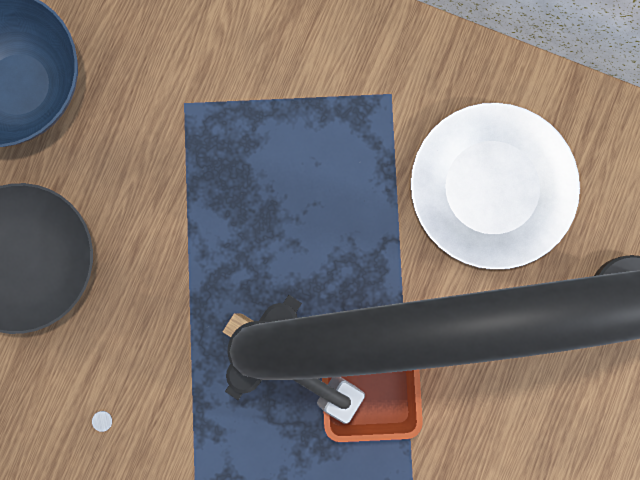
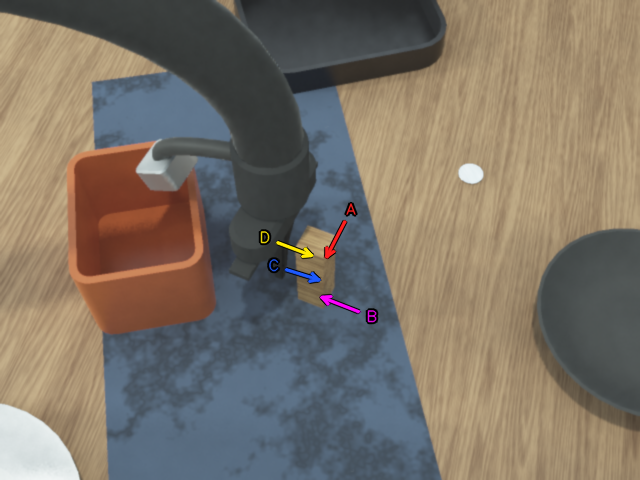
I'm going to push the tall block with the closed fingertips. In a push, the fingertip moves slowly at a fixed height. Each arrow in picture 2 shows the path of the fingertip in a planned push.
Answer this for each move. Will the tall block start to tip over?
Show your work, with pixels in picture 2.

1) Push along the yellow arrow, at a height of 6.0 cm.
Center of mass: (315, 268)
Path: (277, 242) to (311, 255)
The push is 6.0 cm up, and the edge of the base is 1.2 cm past the center of mass.
Tipping takes table friction over about 0.2, and most tables have more.
Answer: Yes.
